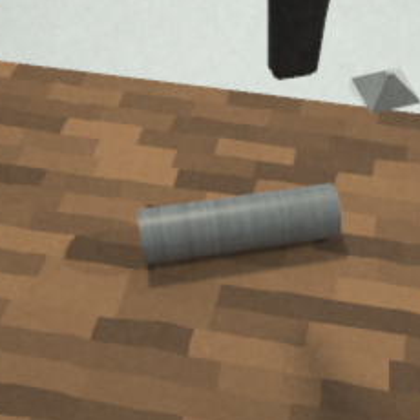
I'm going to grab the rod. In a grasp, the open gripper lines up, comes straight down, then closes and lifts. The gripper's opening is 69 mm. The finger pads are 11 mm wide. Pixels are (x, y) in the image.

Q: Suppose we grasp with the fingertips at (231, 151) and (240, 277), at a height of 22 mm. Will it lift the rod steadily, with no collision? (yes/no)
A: no
